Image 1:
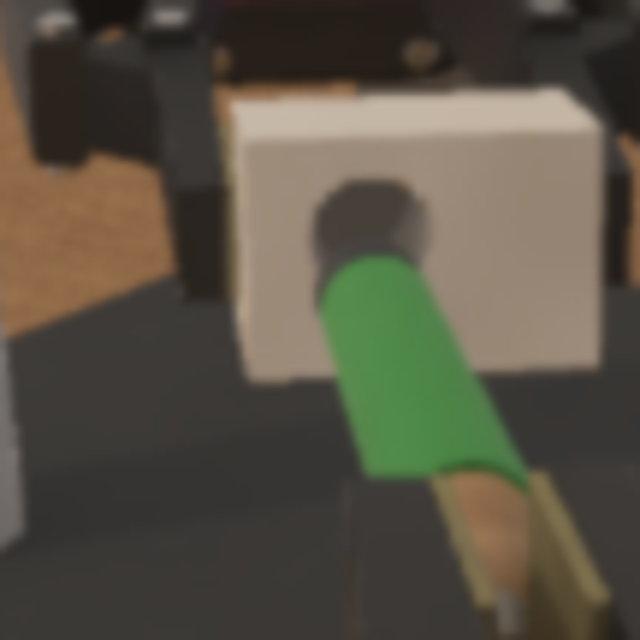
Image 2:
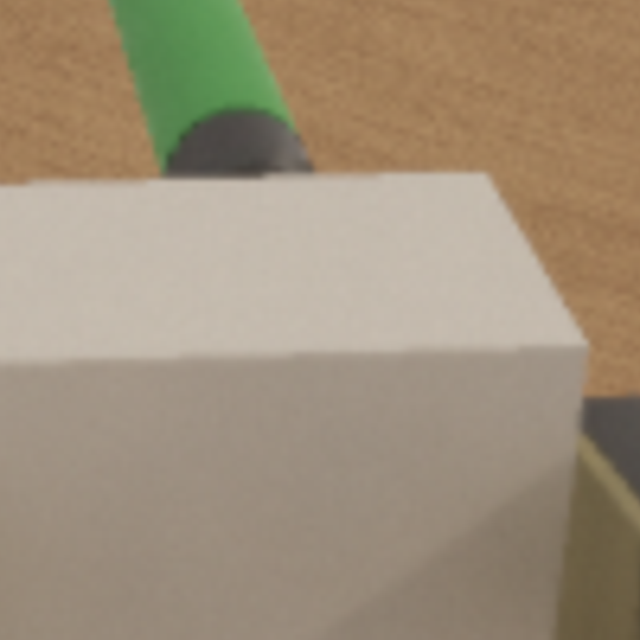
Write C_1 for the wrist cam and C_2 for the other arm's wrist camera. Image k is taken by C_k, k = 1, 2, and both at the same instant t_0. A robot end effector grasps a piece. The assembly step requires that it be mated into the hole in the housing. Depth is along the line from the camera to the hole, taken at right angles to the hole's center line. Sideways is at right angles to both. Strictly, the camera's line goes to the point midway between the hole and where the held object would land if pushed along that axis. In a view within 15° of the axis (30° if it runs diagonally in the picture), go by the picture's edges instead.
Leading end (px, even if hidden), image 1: [368, 290]
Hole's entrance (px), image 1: [371, 236]
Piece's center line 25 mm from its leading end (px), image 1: [397, 360]
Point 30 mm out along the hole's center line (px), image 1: [403, 308]
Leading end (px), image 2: [253, 220]
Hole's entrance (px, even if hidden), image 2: [265, 326]
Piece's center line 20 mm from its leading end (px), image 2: [215, 115]
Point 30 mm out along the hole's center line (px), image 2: [203, 148]
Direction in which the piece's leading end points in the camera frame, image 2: [0.03, 0.45, -0.89]
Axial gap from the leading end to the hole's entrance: 18.8 mm
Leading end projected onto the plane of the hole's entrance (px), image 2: [298, 339]
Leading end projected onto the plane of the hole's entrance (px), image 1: [351, 246]
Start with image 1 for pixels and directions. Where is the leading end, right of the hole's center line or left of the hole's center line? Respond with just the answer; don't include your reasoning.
Left
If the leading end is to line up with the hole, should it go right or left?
Right
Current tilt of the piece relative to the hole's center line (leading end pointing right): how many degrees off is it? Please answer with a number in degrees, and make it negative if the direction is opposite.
0
